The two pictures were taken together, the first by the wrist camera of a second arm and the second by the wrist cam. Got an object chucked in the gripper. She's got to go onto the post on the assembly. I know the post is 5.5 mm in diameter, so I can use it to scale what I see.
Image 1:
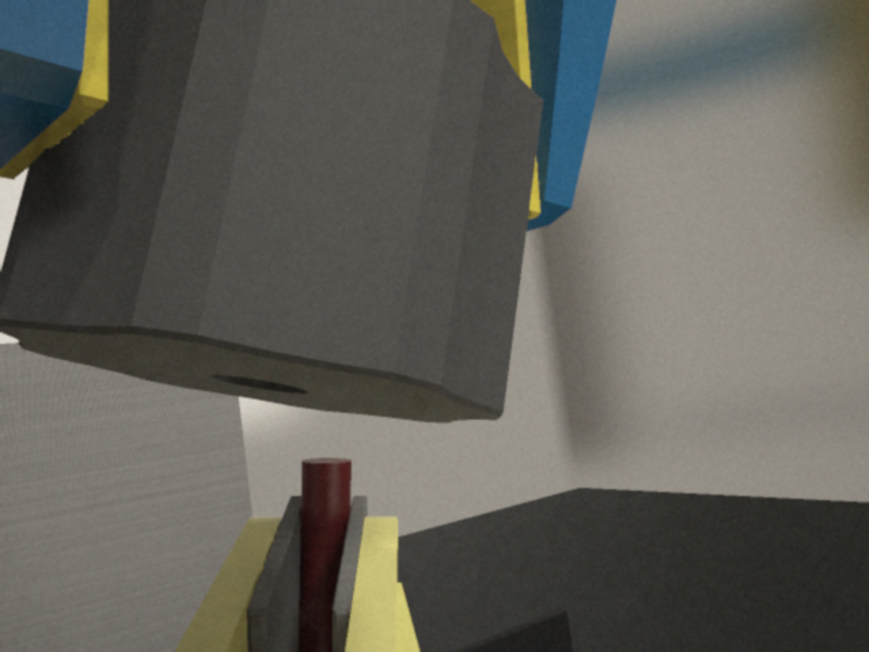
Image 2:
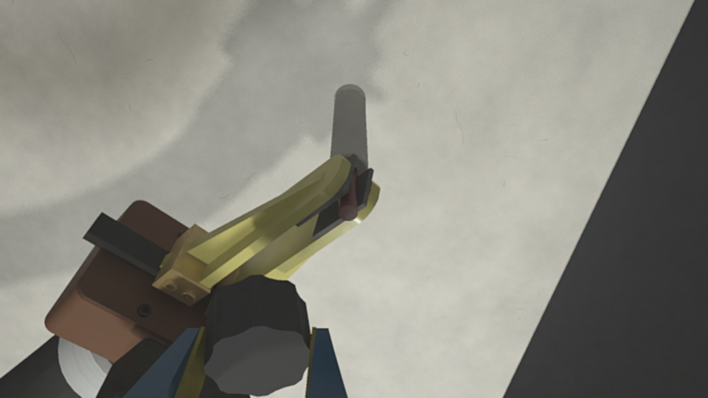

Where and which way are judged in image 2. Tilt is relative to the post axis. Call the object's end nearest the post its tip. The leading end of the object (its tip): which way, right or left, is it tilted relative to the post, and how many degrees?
Left, 11.0°

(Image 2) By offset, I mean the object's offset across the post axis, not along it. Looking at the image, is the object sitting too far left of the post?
Yes

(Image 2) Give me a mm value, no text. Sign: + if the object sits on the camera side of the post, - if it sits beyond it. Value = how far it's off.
-33.4
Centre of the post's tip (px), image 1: (326, 460)
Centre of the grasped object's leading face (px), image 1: (260, 384)
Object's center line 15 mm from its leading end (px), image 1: (304, 153)
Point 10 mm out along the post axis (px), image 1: (328, 371)
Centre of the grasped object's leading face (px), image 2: (257, 309)
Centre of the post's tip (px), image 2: (348, 213)
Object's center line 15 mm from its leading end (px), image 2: (259, 349)
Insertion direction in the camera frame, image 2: [0.00, -0.57, 0.82]
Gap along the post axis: 8.9 mm
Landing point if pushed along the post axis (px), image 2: (262, 288)
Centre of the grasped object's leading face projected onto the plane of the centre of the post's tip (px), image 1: (256, 536)
